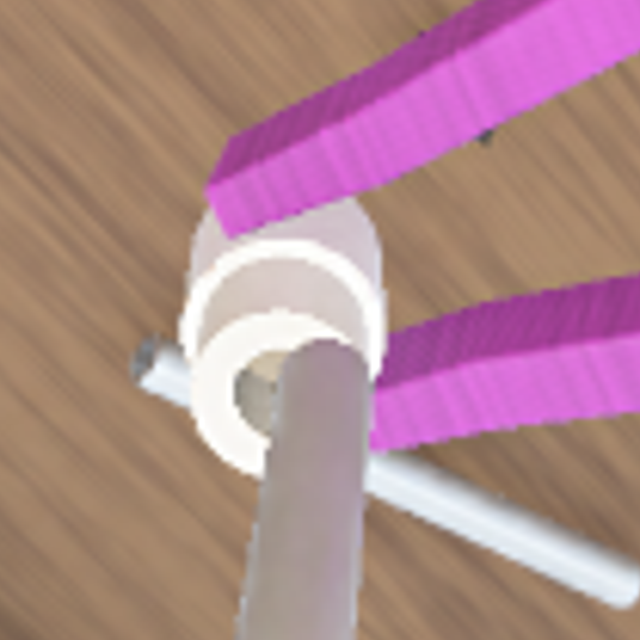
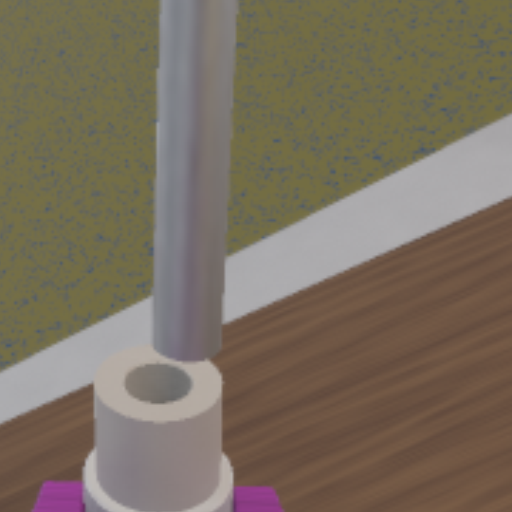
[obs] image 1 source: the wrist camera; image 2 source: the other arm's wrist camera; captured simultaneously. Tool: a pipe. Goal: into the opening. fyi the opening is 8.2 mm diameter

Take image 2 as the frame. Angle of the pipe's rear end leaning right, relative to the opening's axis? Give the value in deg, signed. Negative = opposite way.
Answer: 1.4

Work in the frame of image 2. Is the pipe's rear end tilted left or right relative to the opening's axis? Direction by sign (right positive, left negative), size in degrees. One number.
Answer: 1.4

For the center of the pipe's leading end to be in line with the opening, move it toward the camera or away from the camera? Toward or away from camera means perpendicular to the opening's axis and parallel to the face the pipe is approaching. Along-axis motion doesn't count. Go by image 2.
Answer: away

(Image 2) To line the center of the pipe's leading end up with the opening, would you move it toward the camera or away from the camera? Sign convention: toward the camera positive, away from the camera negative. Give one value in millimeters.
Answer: -5.7

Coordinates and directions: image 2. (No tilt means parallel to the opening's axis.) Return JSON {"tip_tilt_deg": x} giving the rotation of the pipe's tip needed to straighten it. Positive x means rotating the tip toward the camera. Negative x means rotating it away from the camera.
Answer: {"tip_tilt_deg": -2.3}
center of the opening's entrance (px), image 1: [280, 395]
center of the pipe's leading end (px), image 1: [325, 383]
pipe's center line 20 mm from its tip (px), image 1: [313, 488]
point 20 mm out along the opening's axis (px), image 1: [276, 499]
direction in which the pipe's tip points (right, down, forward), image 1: [0.12, -0.21, 0.97]
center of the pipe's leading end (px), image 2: [186, 343]
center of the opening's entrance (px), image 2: [157, 381]
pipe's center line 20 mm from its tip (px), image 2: [192, 182]
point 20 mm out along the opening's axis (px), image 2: [157, 235]
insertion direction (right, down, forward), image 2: [0.03, 0.94, 0.34]
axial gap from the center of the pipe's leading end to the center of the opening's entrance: 9.4 mm
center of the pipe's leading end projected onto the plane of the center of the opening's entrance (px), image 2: [186, 411]
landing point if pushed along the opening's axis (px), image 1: [326, 338]
